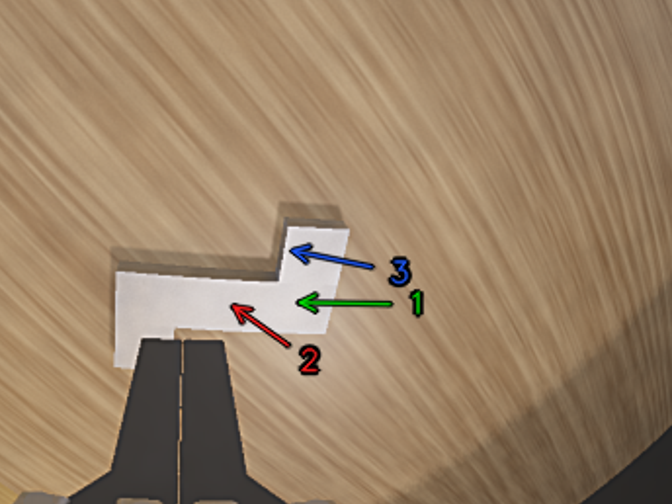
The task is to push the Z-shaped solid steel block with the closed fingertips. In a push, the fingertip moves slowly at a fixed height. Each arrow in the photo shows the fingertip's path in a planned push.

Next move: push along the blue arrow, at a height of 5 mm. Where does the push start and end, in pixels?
From (371, 267) to (292, 250)

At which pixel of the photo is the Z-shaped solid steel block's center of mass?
(225, 300)

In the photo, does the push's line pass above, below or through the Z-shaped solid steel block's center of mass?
Above it

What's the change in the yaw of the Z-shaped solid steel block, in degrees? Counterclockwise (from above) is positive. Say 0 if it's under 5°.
15
